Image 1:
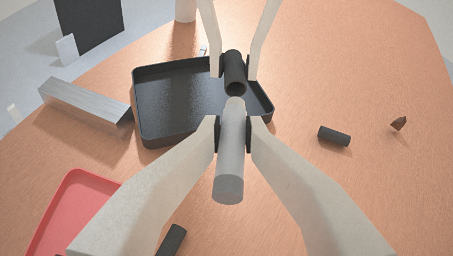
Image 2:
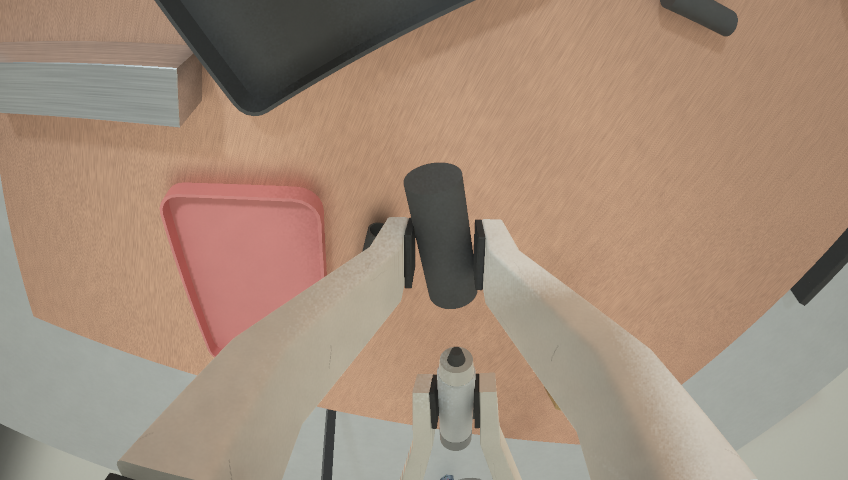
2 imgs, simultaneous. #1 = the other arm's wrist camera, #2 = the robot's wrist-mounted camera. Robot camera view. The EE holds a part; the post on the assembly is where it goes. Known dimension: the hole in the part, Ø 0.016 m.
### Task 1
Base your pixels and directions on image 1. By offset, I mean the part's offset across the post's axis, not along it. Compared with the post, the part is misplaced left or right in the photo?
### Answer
Left
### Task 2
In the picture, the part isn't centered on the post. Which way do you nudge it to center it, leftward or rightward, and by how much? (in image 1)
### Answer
Rightward, 0.8 mm
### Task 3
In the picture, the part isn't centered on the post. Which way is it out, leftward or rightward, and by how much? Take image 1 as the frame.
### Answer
Leftward, 0.8 mm
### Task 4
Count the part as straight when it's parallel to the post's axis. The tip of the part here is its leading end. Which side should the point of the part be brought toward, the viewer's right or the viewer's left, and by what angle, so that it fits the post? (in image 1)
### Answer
The viewer's left, 7°
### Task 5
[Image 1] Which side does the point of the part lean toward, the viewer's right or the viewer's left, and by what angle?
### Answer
The viewer's right, 7°
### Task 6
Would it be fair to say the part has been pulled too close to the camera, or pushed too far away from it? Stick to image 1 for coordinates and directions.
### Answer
pushed
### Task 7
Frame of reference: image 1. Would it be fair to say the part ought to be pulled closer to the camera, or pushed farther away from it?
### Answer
pulled
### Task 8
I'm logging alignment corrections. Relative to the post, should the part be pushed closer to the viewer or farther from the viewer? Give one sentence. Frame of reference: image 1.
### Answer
It should be pushed closer to the viewer.
